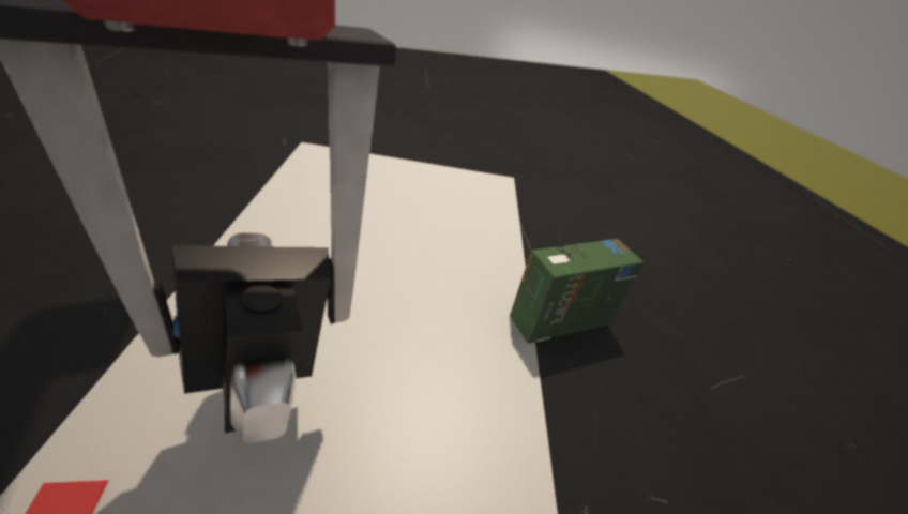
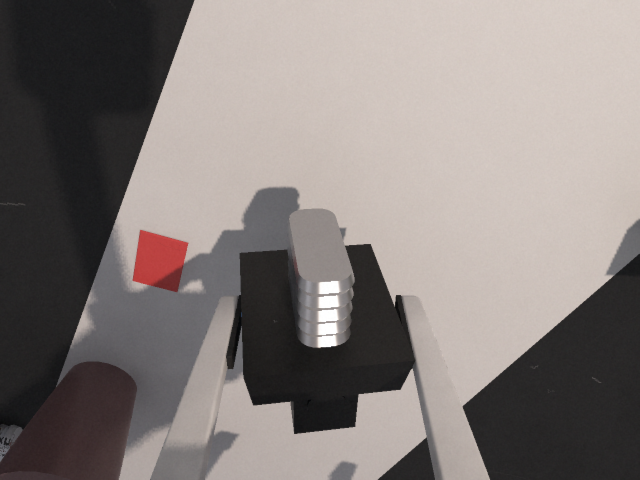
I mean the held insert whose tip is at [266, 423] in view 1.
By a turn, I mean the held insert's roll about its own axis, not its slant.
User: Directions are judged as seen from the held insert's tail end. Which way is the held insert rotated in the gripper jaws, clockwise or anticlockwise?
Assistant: Anticlockwise
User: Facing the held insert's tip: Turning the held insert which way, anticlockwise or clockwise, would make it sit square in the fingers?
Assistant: Anticlockwise
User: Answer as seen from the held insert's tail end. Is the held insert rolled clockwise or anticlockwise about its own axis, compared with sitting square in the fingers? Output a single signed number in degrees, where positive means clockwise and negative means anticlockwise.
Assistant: -8
